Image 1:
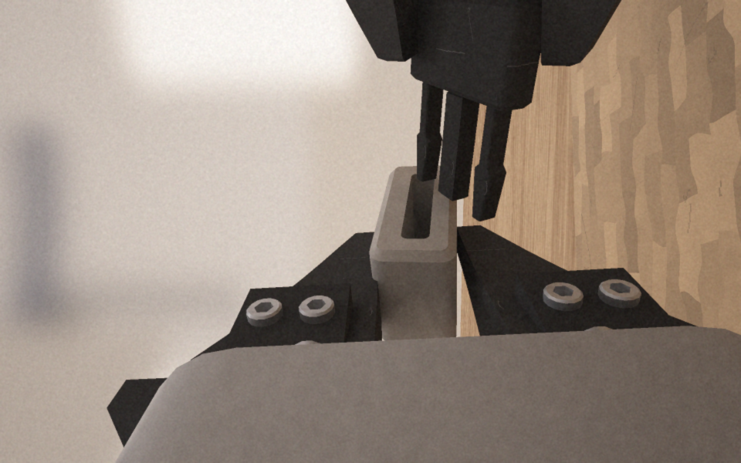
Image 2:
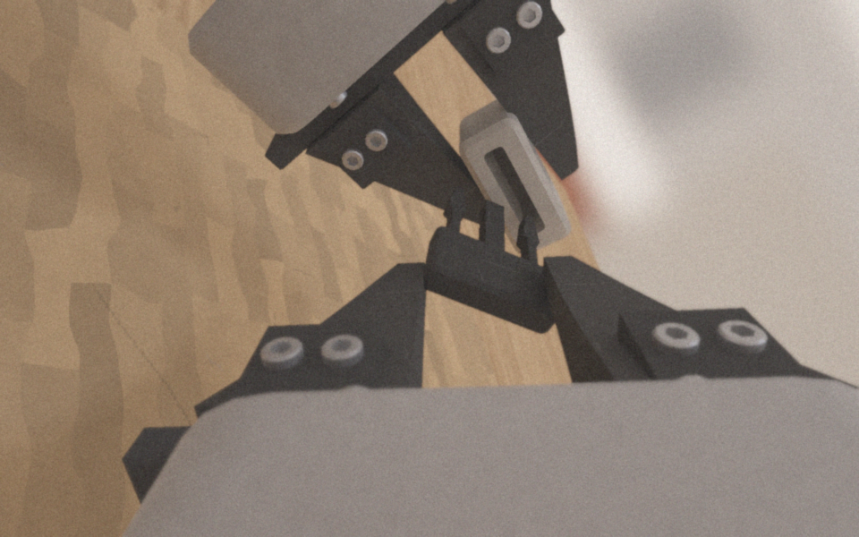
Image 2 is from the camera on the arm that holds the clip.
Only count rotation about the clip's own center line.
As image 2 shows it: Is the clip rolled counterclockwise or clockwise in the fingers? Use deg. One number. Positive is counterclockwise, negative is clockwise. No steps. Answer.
-27
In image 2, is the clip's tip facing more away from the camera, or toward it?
Away
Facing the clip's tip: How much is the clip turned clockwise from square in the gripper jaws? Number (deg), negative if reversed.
-27
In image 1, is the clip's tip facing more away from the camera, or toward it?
Away
